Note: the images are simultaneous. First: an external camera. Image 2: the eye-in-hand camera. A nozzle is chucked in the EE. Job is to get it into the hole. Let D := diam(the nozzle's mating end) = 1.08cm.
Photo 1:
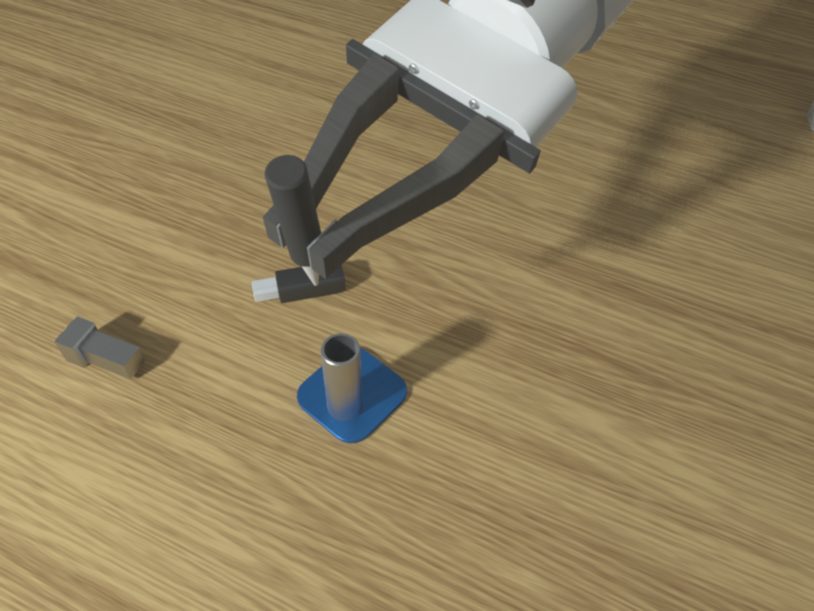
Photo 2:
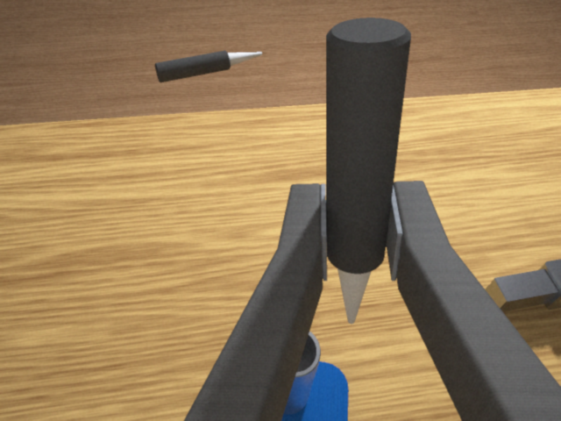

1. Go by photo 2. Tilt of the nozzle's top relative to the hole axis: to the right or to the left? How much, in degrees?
left, 9°
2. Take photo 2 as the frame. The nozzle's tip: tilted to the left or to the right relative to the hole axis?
right
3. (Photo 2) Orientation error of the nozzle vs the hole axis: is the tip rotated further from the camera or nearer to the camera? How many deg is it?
nearer, 10°
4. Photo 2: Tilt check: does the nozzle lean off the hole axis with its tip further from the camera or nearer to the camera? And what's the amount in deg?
nearer, 10°
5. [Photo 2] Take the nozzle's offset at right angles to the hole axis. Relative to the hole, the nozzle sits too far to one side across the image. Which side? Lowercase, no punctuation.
right
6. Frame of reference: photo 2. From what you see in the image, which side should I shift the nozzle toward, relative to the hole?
The left
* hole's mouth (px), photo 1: (340, 348)
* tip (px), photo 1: (315, 283)
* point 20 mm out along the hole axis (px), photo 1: (338, 324)
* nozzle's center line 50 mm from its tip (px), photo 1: (300, 226)
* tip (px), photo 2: (351, 321)
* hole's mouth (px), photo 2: (294, 350)
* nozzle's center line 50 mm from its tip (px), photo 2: (358, 193)
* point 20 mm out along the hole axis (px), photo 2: (298, 328)
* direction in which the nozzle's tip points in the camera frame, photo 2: [0.06, 0.76, 0.64]
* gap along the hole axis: 35.9 mm
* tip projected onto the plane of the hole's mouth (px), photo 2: (335, 361)
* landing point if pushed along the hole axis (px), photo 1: (321, 329)
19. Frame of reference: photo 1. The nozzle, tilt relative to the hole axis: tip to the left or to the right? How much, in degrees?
right, 4°
